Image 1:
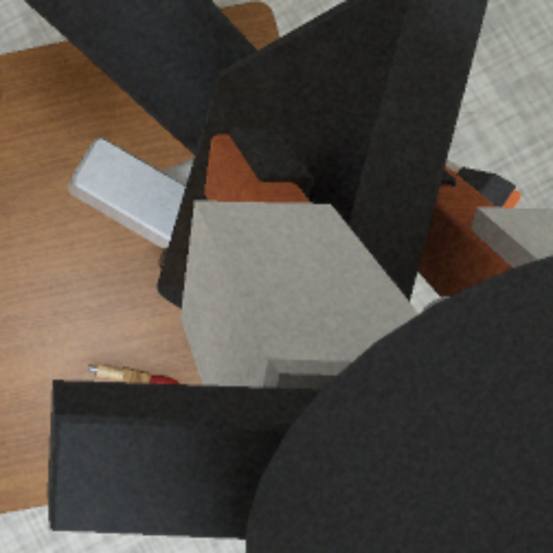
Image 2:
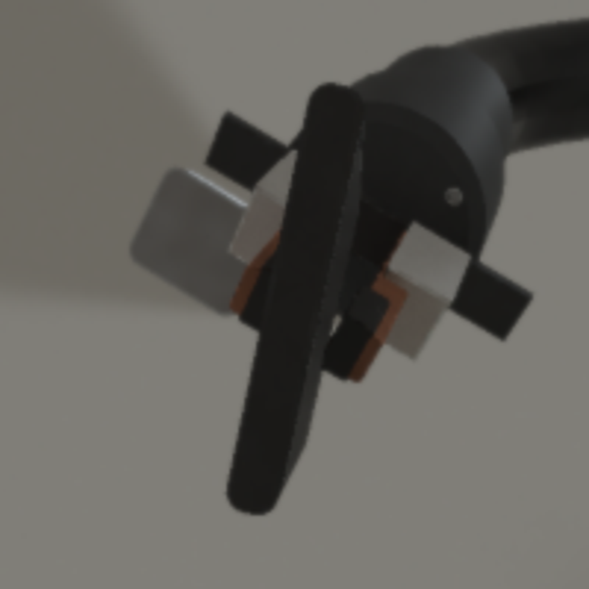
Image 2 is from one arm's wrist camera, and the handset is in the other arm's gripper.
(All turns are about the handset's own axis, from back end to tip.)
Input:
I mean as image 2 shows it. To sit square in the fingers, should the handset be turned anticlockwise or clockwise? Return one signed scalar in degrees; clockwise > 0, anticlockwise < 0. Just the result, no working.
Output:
17
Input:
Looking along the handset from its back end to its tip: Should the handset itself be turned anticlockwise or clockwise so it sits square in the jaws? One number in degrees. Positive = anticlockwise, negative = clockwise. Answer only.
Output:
17
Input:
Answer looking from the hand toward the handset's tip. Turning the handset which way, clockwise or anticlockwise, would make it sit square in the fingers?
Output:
Anticlockwise
